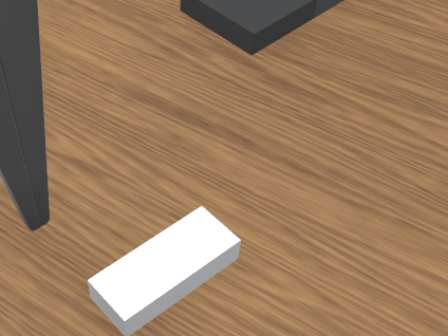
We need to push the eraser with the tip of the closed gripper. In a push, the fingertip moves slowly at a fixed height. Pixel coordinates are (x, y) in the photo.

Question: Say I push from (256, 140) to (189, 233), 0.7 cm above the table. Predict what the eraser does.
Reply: It slides along with almost no turn.
